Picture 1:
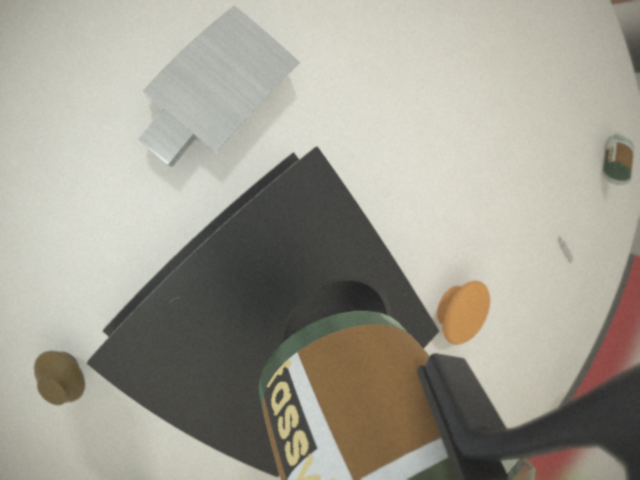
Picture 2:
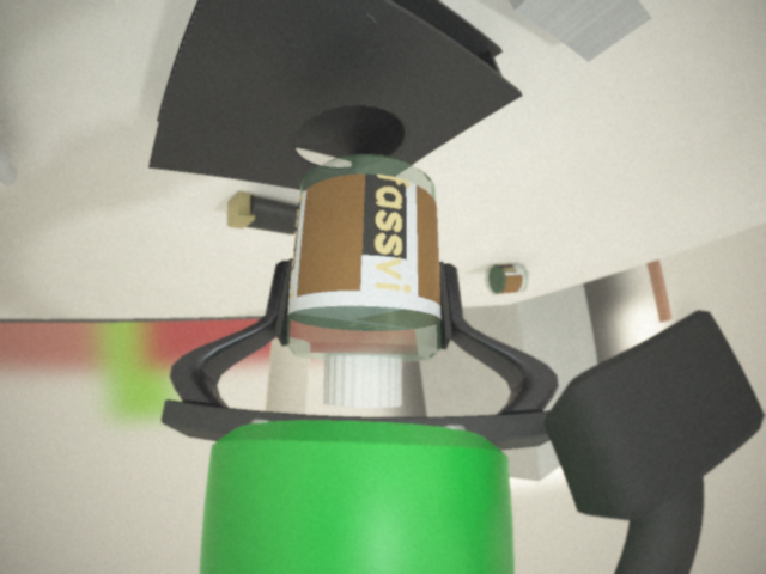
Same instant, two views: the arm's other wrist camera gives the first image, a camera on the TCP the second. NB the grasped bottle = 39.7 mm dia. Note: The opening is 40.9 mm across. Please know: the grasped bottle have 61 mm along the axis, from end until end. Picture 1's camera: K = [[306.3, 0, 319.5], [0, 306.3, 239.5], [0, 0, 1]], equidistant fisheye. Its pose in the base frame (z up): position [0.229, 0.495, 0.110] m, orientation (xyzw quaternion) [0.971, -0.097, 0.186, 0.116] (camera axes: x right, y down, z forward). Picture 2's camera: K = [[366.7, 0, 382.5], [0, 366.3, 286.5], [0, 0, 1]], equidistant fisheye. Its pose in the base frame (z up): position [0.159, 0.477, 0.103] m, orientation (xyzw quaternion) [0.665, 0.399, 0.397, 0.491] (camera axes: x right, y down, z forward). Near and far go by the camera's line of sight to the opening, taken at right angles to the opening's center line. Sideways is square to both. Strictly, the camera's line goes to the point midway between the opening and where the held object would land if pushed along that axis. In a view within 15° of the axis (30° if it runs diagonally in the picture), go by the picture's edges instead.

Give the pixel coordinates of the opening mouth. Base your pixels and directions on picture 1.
(340, 336)
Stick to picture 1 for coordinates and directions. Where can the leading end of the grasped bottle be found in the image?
(337, 373)
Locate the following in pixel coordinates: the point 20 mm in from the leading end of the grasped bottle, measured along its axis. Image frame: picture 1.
(370, 434)
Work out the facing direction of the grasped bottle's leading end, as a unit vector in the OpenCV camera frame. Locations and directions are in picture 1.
[-0.30, -0.33, 0.89]
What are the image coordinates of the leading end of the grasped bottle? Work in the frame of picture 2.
(368, 188)
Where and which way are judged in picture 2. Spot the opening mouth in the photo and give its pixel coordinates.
(350, 143)
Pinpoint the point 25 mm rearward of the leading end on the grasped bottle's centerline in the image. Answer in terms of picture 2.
(365, 269)
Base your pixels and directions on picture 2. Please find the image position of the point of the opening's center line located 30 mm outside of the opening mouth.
(359, 217)
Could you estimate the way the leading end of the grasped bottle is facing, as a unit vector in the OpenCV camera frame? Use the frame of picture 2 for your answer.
[0.02, -0.97, 0.25]
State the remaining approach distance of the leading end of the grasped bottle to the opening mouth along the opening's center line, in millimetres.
28 mm
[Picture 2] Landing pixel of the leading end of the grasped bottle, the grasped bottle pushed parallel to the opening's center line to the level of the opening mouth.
(358, 115)
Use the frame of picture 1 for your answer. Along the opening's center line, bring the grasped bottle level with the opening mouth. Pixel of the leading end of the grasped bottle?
(299, 325)
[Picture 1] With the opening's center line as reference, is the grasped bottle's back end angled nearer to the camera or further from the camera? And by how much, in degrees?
4° further
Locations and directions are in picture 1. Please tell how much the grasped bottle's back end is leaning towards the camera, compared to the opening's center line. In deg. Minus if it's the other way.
-4
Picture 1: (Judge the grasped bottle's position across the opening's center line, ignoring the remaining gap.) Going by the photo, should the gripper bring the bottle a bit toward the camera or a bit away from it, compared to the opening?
A bit away from the camera, 14 mm.
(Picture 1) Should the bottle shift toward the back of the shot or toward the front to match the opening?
Toward the back
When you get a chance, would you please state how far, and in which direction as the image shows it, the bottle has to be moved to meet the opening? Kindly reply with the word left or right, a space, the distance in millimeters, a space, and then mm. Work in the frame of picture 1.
right 8 mm
